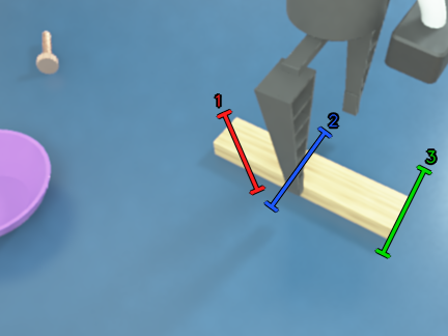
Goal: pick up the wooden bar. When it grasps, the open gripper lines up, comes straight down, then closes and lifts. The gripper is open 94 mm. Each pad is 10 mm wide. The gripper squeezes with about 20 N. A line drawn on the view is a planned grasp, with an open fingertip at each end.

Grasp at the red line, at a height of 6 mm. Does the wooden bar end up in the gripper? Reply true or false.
false
